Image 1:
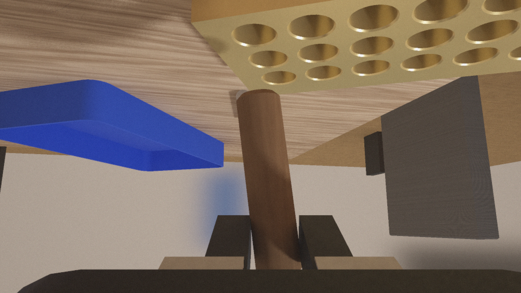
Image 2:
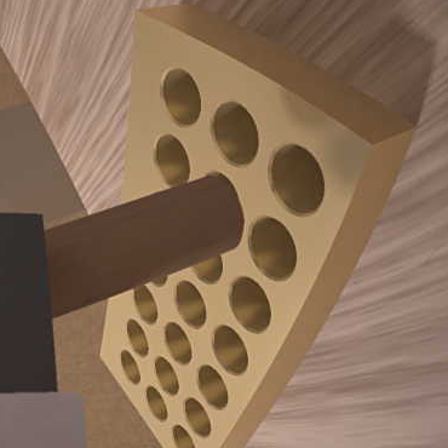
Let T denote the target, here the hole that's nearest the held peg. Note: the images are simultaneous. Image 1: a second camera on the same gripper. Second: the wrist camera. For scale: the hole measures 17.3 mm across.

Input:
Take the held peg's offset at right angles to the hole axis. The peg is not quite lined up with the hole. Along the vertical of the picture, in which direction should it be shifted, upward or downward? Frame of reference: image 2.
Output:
Upward

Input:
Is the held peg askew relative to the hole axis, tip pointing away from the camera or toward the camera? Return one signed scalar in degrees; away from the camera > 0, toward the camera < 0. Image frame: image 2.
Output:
-8

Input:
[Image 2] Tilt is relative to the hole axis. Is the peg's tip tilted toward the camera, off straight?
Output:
Yes.
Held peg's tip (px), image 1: (257, 94)
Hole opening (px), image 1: (254, 36)
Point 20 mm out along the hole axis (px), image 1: (254, 83)
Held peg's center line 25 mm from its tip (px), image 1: (265, 157)
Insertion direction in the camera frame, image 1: [-0.01, -0.98, 0.21]
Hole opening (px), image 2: (295, 179)
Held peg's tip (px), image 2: (226, 210)
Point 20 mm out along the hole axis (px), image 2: (241, 201)
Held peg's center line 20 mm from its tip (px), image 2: (150, 238)
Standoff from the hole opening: 24.6 mm
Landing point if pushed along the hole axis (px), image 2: (293, 183)
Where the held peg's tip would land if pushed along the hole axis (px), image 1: (257, 35)
